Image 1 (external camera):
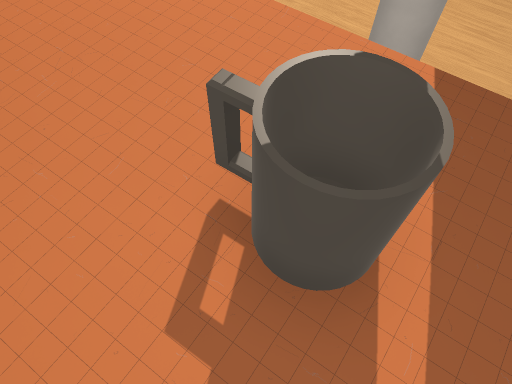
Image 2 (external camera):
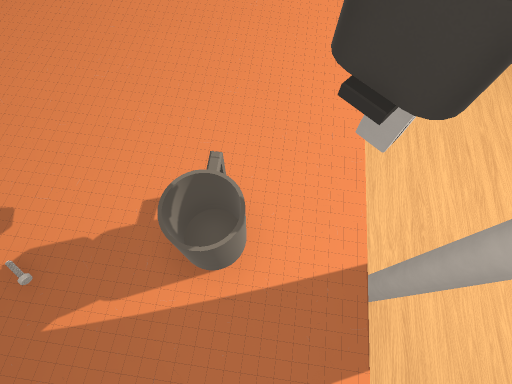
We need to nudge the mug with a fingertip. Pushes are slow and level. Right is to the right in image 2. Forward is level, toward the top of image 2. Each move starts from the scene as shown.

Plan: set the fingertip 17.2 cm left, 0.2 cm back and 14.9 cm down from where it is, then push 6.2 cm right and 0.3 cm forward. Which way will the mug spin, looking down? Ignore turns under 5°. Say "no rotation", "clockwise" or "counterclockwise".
clockwise

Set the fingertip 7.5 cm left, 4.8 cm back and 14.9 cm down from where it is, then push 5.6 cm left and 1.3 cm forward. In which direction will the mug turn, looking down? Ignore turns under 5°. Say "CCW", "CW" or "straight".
CW

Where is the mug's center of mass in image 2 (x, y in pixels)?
(210, 220)
